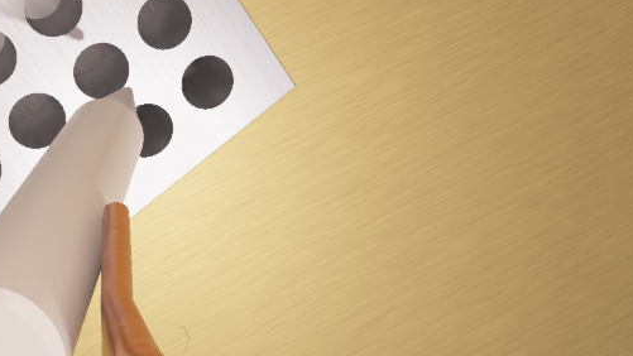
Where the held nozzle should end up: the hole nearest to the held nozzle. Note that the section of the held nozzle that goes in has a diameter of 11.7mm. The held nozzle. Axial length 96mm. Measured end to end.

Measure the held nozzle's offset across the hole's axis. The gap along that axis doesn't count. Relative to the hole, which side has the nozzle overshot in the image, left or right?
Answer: Right
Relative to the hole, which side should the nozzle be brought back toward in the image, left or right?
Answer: Left
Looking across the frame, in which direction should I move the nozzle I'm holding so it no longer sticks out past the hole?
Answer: To the left.
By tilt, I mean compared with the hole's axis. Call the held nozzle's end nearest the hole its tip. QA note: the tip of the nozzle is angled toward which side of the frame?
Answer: Right
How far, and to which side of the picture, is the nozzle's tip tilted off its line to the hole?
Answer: 22° to the right
